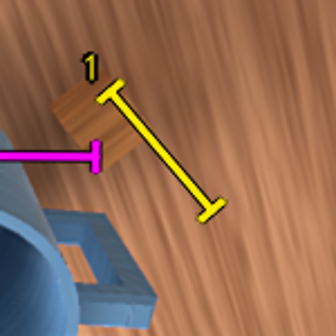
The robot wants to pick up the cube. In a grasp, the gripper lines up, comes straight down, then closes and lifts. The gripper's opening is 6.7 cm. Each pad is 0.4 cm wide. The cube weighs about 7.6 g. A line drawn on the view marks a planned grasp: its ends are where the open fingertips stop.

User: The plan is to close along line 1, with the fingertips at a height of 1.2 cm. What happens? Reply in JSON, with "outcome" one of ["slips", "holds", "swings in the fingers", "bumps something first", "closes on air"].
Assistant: {"outcome": "bumps something first"}
